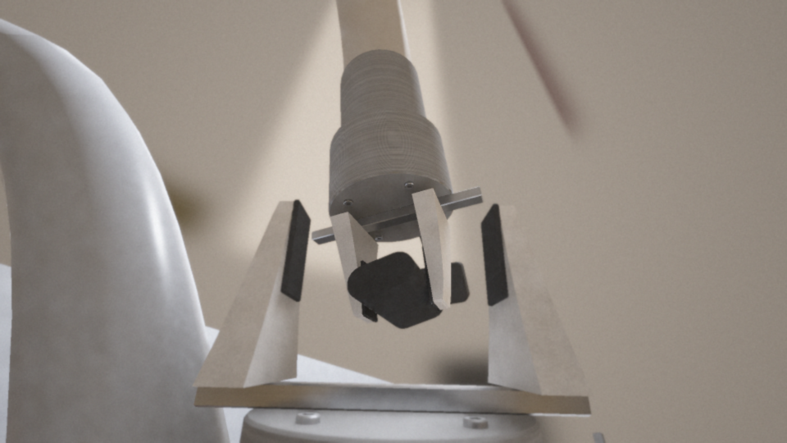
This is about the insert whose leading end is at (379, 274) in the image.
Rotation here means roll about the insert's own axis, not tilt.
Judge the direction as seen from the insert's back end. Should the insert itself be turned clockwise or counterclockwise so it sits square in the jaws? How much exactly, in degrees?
10° counterclockwise
